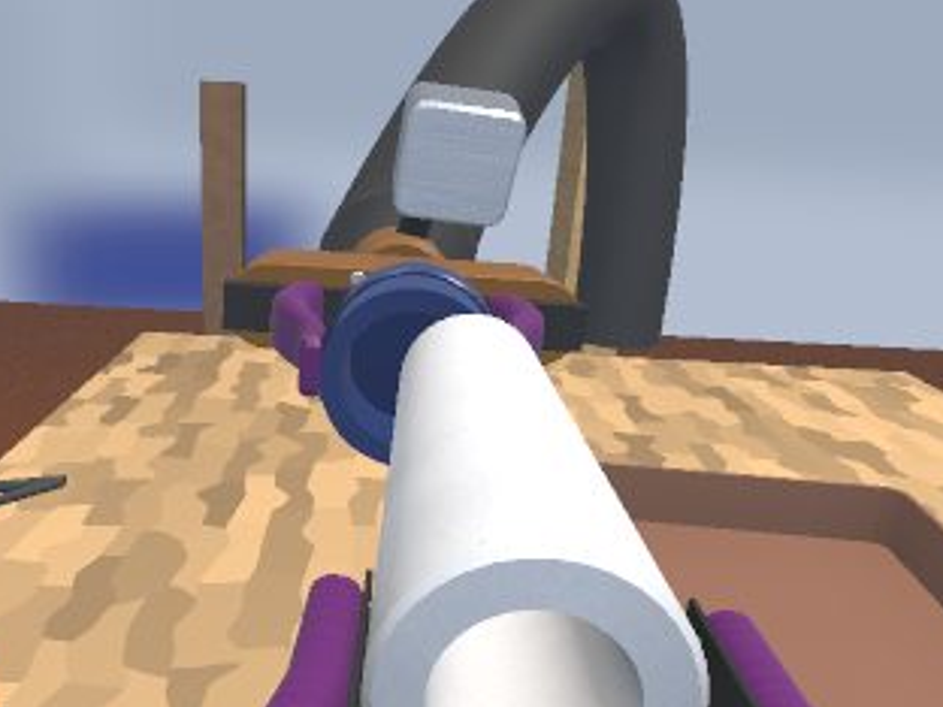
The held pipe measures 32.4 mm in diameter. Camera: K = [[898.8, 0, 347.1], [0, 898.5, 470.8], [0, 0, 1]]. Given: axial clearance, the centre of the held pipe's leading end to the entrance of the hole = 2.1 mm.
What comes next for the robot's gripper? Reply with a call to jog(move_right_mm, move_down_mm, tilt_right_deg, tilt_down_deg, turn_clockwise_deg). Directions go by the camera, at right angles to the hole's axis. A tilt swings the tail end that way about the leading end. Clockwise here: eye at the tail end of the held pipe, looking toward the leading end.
jog(-13.9, 0.2, 0, 0, 0)
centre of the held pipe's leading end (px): (469, 383)
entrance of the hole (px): (409, 380)
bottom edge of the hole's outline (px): (408, 446)
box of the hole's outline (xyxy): [341, 312, 479, 446]
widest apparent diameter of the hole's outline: 138 px
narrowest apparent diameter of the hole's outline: 134 px
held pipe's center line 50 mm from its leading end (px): (481, 446)
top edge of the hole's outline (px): (411, 311)
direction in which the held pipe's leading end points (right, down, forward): [0.08, -0.32, 0.94]
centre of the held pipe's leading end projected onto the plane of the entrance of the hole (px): (469, 381)
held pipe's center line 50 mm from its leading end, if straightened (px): (481, 446)
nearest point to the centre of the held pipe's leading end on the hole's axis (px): (409, 383)
